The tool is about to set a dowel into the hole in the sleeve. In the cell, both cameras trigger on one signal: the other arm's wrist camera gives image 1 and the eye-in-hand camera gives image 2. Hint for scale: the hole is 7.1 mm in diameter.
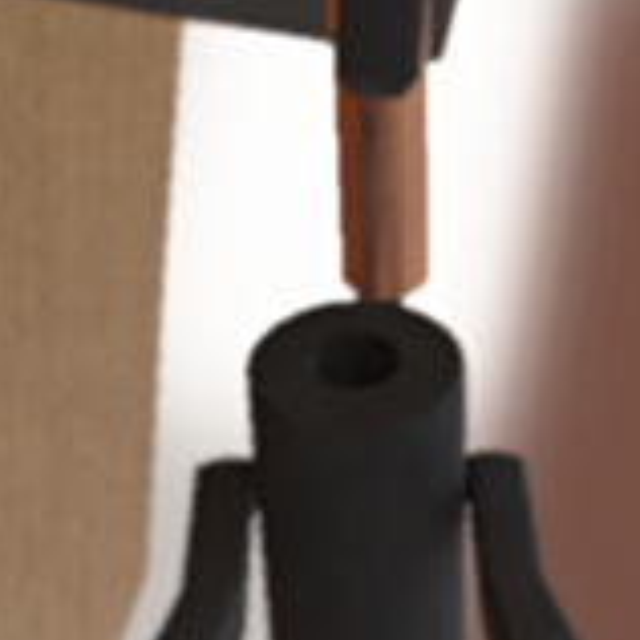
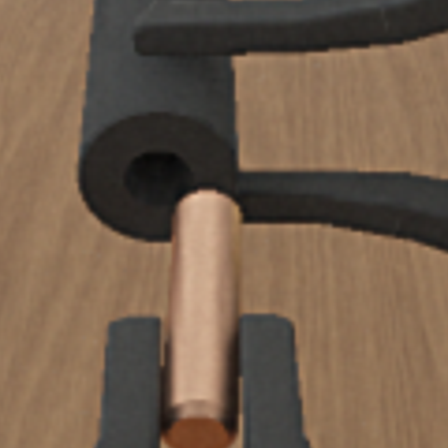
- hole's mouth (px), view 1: [355, 359]
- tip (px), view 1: [385, 284]
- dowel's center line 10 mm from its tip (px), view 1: [382, 163]
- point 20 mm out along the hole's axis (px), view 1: [345, 138]
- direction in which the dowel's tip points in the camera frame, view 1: [0.04, 0.91, 0.41]
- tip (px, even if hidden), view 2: [207, 214]
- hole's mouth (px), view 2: [158, 178]
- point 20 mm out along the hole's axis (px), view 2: [155, 294]
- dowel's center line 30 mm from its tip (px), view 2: [199, 416]
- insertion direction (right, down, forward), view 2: [0.01, -0.37, 0.93]
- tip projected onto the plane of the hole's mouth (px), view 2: [206, 154]
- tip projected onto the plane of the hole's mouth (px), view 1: [388, 402]
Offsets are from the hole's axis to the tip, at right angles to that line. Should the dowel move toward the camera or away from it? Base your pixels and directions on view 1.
away
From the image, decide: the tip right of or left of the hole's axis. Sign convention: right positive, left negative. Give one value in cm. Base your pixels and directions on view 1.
0.24
